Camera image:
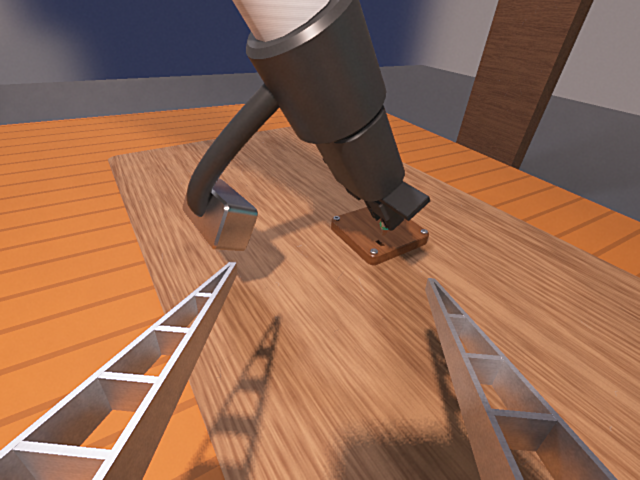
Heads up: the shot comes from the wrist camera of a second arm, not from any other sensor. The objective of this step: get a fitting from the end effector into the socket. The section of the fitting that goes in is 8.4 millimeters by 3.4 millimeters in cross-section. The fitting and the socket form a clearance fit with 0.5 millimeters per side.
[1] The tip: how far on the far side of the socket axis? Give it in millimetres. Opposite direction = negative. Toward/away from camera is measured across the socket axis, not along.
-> 0.6
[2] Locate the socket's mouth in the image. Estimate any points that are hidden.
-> [379, 243]
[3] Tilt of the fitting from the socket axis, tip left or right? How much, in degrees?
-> Hard to tell from this view: somewhere between 31 degrees left and 0 degrees. A closer look or another angle would help.
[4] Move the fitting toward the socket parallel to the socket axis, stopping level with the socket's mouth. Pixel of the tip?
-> [380, 243]
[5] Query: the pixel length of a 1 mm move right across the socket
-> 1.1
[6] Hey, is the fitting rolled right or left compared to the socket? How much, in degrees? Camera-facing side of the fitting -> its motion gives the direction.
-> Can't tell exactly from this view: probably between 45 degrees left and 3 degrees left. A closer look or another angle would help.
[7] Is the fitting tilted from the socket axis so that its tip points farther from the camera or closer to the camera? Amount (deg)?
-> Hard to tell from this view: probably between 20 degrees closer and 12 degrees farther. A closer look or another angle would help.
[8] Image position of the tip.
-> [382, 234]
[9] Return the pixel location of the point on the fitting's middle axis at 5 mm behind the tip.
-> [383, 229]
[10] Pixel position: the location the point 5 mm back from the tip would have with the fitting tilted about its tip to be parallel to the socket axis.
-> [383, 229]
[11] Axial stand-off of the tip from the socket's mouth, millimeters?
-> 10.0 mm
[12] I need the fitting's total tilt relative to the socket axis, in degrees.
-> 7
